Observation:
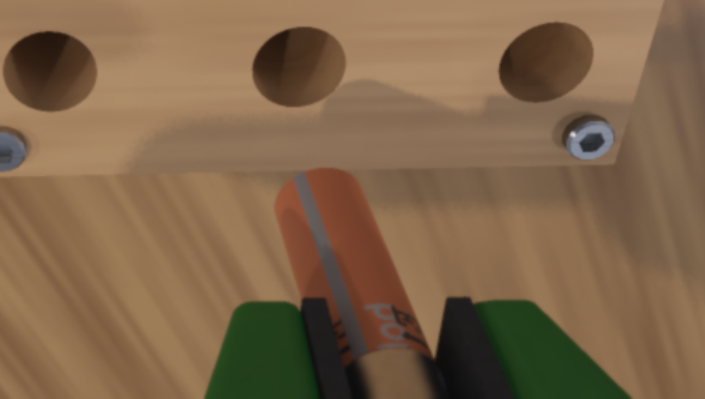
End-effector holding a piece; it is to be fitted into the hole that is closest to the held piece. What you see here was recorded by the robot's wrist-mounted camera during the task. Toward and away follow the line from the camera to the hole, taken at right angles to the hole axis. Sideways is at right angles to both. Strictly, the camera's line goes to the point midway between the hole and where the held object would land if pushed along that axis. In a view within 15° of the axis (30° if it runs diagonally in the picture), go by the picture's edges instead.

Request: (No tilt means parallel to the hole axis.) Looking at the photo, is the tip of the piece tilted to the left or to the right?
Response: To the left.
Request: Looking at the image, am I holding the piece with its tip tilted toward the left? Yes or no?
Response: Yes
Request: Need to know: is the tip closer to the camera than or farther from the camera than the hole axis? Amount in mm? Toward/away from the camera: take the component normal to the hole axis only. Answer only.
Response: 2.2 mm farther
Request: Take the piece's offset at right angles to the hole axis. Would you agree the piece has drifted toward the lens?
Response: No
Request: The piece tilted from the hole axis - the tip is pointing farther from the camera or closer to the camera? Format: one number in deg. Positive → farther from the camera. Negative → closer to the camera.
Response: -3
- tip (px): [317, 200]
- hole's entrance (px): [298, 67]
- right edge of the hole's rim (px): [344, 53]
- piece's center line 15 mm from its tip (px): [351, 294]
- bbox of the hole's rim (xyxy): [252, 26, 346, 107]
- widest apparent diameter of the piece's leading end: 87 px
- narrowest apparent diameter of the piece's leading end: 64 px
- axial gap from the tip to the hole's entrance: 24.9 mm
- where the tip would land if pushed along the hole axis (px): [282, 87]
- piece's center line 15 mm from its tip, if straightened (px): [346, 290]
